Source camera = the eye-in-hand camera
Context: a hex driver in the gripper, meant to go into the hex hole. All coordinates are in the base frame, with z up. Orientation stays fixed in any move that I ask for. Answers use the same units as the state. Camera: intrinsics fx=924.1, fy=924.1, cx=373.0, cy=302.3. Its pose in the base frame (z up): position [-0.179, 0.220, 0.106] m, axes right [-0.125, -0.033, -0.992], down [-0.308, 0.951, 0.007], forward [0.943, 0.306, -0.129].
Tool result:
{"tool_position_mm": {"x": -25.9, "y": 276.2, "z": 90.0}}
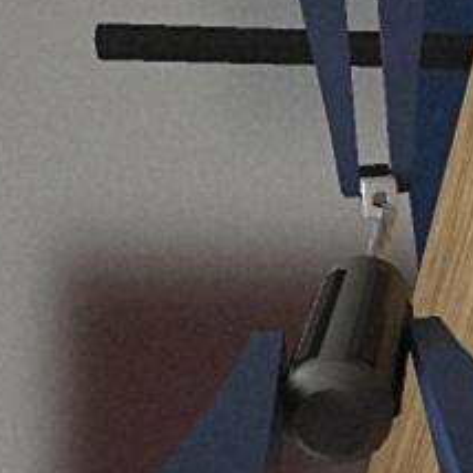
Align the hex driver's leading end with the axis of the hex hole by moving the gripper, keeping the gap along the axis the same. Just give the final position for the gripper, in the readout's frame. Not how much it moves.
{"x": -25.8, "y": 274.9, "z": 91.5}

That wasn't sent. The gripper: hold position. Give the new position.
{"x": -25.9, "y": 276.2, "z": 90.0}
